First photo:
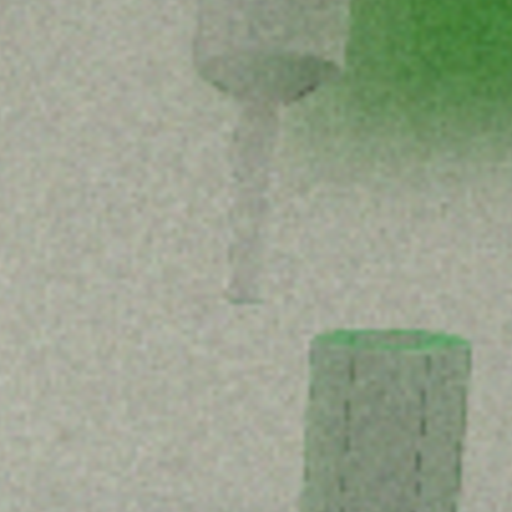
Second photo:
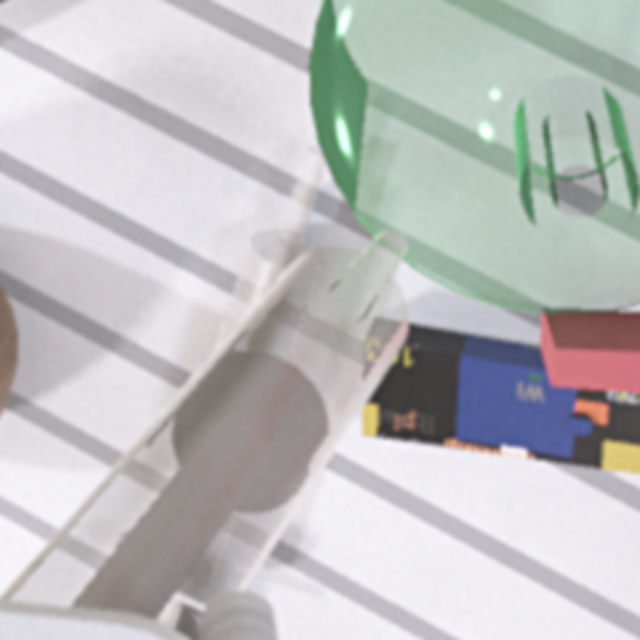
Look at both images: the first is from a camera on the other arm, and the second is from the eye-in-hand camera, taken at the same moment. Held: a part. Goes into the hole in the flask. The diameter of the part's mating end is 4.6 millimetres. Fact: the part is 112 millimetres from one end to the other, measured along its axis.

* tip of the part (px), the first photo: (245, 302)
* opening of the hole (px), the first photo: (391, 338)
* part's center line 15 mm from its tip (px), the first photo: (260, 138)
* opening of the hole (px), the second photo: (579, 191)
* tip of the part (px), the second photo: (392, 244)
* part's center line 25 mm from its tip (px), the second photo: (331, 324)
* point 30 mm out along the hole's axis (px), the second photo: (600, 320)
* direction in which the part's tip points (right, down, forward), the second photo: [0.37, -0.19, 0.91]
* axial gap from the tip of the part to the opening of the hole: 0.6 mm
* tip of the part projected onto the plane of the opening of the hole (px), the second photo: (392, 242)
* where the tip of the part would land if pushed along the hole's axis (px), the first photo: (245, 309)

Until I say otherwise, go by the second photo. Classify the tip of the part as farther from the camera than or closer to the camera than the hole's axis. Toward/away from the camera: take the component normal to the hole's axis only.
farther

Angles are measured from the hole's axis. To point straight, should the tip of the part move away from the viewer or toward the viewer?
toward

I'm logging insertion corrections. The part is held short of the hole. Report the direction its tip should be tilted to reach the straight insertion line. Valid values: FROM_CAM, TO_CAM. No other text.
TO_CAM

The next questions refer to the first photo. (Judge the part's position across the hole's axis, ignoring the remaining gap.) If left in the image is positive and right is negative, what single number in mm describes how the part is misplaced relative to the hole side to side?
+12.4 mm

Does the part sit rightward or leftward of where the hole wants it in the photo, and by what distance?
Leftward, 12.4 mm
